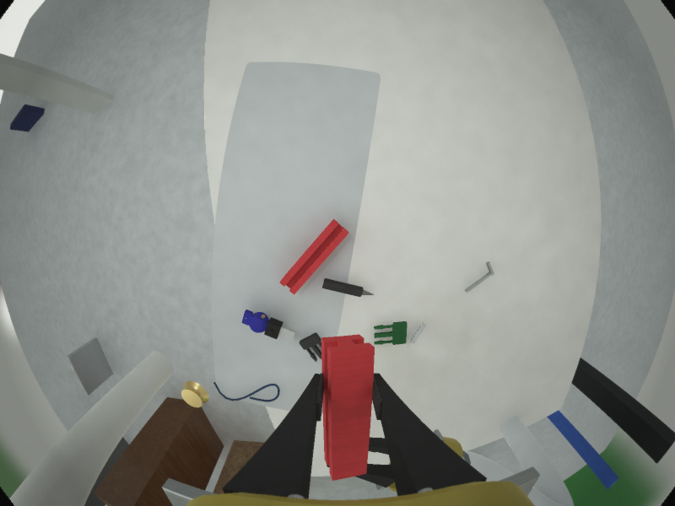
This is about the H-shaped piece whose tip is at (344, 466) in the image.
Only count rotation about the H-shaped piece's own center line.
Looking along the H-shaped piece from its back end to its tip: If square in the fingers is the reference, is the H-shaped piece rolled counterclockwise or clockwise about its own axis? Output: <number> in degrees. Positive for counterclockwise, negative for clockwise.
15
